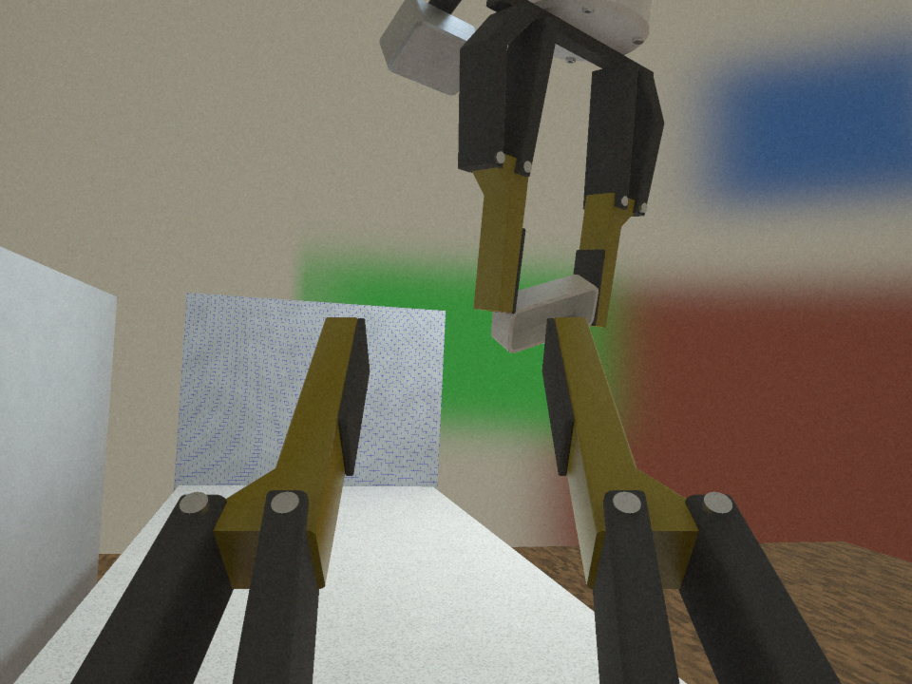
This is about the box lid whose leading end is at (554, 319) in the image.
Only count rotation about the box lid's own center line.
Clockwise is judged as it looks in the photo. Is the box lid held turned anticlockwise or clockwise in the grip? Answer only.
Anticlockwise
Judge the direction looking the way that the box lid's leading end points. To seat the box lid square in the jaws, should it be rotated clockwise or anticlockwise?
Anticlockwise
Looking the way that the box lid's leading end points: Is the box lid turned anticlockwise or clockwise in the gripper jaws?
Clockwise
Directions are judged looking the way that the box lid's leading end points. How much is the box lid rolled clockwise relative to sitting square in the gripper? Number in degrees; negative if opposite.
23
